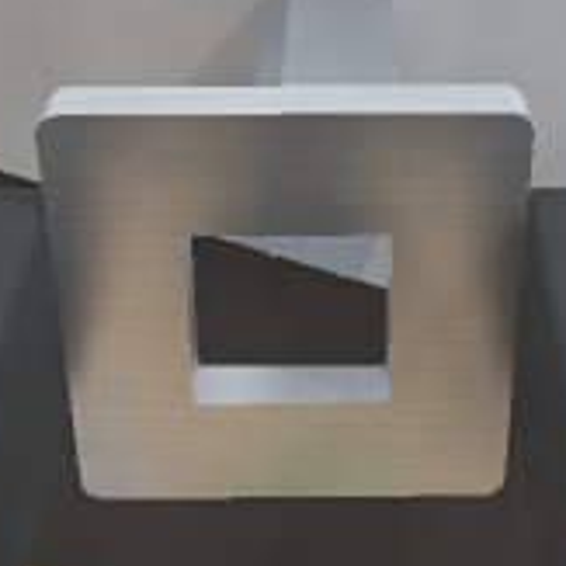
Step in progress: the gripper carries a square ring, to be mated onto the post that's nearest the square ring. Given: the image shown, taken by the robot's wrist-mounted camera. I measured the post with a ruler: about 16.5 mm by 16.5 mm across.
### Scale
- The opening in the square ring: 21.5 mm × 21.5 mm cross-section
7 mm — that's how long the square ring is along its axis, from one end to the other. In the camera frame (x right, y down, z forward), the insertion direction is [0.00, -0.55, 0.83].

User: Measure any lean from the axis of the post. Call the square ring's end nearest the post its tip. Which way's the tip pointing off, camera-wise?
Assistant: Away from the camera.

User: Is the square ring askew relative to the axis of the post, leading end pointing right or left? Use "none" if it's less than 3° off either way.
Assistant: none

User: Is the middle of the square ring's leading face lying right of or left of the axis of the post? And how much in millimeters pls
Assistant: left, 3 mm

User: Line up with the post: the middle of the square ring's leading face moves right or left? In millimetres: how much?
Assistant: right, 3 mm

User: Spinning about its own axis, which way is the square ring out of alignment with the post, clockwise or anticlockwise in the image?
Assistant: It's out anticlockwise.

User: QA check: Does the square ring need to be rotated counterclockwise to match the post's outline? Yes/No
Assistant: No

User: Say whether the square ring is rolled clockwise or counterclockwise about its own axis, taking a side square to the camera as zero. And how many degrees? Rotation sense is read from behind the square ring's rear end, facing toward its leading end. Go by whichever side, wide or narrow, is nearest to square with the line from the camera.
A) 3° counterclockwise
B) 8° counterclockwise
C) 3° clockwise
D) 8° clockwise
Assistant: A
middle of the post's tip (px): x=319, y=208
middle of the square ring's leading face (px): x=290, y=287
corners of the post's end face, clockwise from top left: x=277, y=132, x=407, y=174, x=359, y=280, x=235, y=242
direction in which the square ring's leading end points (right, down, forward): [-0.01, -0.52, 0.86]
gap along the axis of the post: 17 mm
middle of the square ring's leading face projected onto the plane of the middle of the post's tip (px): x=295, y=208
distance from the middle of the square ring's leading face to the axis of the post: 3 mm
